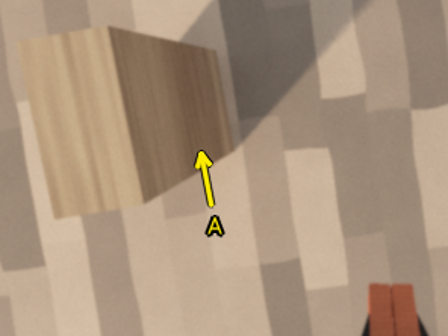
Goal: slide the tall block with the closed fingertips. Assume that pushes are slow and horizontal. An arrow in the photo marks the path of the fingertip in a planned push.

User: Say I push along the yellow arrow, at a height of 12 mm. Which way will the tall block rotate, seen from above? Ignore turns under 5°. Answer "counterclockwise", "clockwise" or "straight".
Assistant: straight
